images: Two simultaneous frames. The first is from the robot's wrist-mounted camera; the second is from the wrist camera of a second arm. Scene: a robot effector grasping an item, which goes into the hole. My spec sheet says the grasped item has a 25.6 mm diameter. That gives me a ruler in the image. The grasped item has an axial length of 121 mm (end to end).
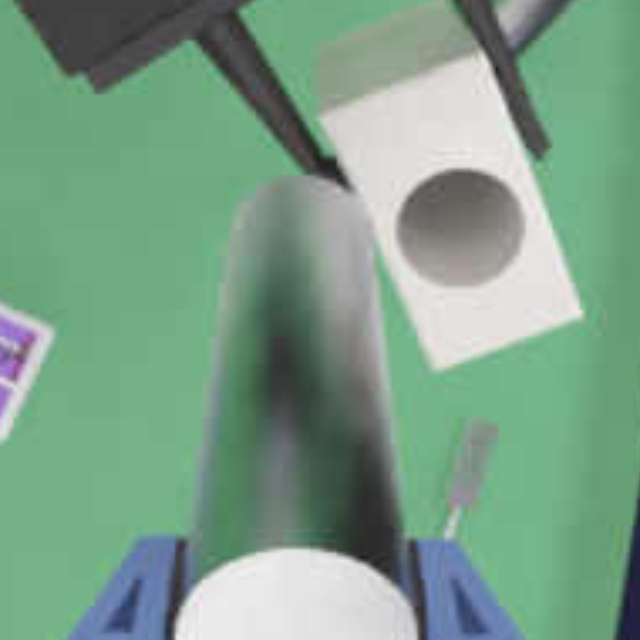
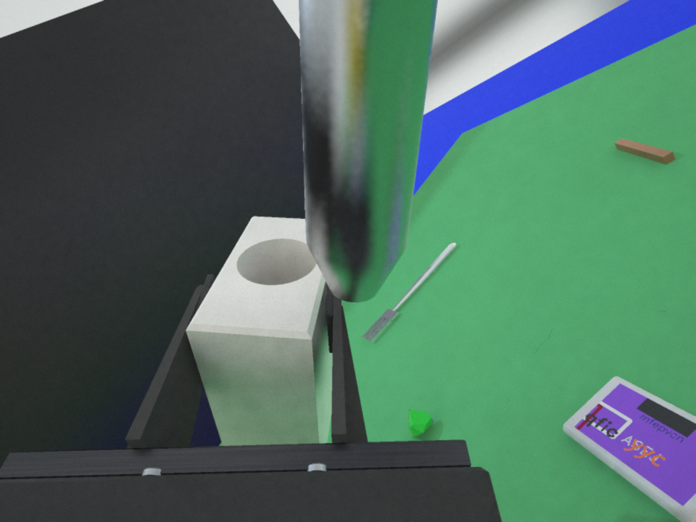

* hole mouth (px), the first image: (461, 229)
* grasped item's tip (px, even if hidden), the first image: (300, 209)
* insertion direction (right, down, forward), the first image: [-0.03, -0.62, 0.78]
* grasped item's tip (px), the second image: (354, 287)
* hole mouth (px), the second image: (277, 260)
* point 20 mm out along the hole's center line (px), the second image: (270, 204)
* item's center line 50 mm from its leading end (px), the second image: (363, 94)
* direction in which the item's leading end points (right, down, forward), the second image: [-0.03, 0.83, 0.55]
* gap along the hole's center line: 5.7 mm
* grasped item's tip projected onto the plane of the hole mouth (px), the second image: (354, 302)
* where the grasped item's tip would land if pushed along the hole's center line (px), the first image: (300, 200)
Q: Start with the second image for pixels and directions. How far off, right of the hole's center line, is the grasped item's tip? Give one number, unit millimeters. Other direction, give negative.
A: 22.2
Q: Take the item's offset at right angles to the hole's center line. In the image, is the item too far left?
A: No
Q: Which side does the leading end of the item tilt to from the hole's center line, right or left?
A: left
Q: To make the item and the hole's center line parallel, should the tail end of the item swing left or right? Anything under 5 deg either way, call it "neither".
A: neither
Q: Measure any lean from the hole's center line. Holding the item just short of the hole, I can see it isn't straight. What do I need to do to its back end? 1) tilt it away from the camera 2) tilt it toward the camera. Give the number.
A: 2
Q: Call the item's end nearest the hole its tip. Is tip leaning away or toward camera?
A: toward
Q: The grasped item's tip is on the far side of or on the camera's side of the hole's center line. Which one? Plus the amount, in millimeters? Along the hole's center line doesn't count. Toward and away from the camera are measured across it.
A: camera's side, 23.3 mm
